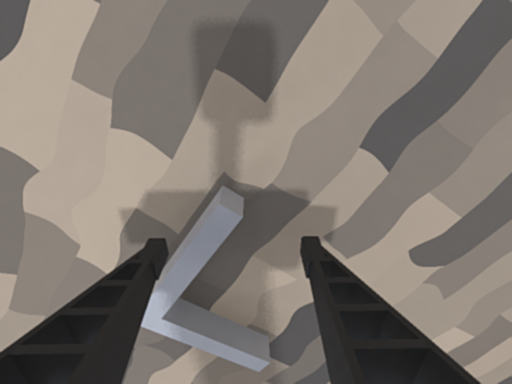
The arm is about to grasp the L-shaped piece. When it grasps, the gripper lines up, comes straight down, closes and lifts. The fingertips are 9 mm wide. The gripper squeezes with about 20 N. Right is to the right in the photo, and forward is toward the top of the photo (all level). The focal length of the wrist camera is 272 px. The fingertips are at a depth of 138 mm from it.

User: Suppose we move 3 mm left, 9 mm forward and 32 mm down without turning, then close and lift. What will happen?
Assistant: It slips out as the fingers close.

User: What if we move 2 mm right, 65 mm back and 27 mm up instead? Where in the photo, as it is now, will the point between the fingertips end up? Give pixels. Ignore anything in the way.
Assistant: (239, 375)

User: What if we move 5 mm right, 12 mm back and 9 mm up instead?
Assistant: (245, 276)

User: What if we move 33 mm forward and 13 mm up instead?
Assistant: (229, 201)

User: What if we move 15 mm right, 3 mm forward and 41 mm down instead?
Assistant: (262, 199)
